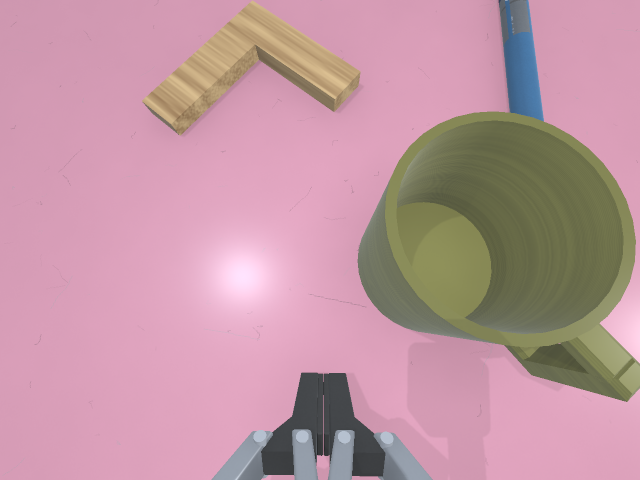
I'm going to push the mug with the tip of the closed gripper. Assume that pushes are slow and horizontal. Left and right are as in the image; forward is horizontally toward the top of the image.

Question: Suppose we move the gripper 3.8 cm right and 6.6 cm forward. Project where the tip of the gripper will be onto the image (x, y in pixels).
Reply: (396, 244)

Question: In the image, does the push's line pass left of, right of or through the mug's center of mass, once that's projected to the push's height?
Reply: Left of it

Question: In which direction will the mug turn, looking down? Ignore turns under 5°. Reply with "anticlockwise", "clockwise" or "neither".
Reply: clockwise
